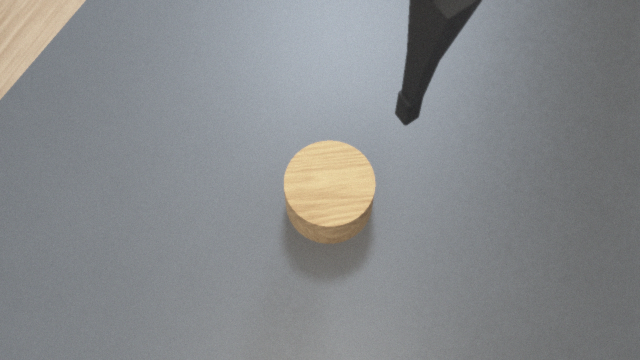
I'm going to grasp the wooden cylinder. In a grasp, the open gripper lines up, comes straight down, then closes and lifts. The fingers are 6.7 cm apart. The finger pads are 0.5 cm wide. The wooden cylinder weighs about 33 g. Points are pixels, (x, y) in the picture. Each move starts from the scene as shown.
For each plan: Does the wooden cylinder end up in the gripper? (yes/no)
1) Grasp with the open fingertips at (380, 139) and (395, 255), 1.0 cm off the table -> no
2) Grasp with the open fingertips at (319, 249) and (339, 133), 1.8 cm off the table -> yes
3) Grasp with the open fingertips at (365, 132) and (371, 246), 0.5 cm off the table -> no
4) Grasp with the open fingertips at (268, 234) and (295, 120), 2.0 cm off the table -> no
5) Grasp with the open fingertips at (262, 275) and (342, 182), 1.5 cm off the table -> no
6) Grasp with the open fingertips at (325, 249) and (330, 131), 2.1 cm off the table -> yes
